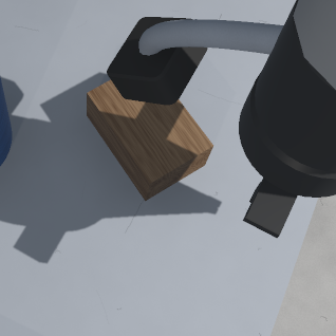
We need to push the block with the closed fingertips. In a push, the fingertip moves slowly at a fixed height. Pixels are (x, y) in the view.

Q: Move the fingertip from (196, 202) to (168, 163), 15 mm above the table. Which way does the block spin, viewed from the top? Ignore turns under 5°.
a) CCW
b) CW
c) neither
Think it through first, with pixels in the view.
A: In the view, it goes mostly up.
The center of mass is at (146, 129).
The push's line passes through the center of mass.
Pushing up, through the center of mass, slides it with almost no turn.
Answer: c
